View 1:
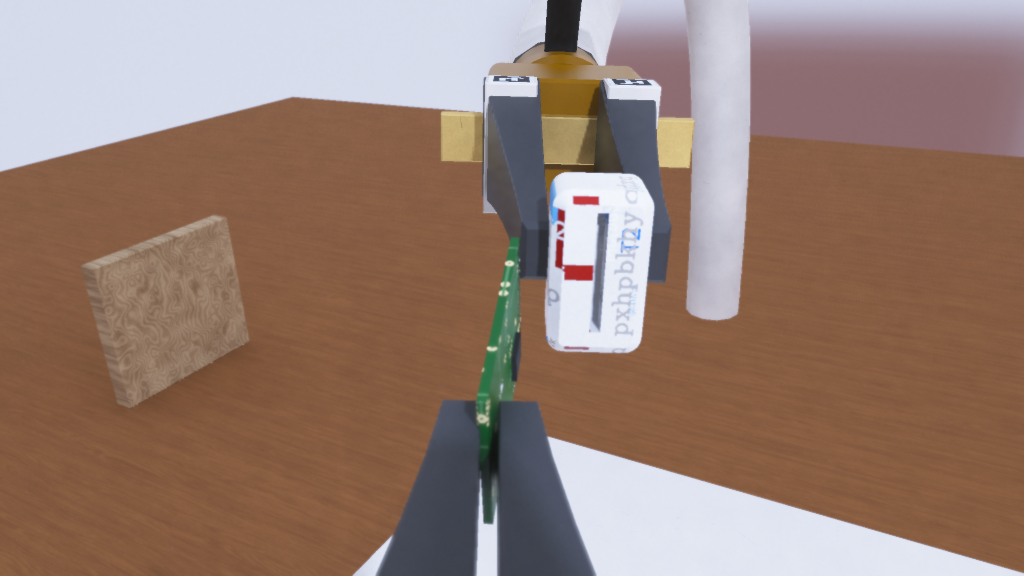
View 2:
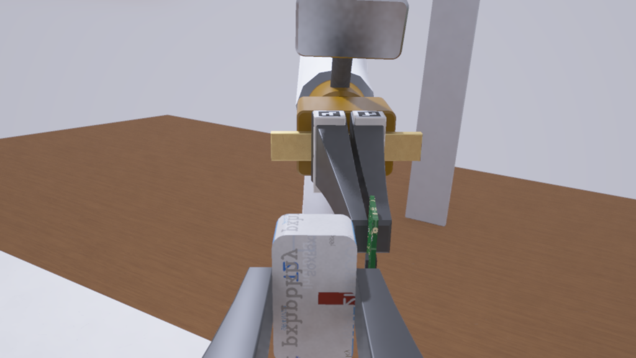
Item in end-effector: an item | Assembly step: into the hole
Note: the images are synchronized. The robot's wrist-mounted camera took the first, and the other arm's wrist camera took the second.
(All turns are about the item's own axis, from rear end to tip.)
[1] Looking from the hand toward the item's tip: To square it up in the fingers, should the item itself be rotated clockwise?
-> Yes
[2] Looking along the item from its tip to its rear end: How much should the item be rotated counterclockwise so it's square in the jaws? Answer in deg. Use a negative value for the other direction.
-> 3
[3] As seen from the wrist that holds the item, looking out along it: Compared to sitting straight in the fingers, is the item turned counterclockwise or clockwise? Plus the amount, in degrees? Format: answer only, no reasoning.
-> Counterclockwise, 3°
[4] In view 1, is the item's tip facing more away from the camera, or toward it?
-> Away
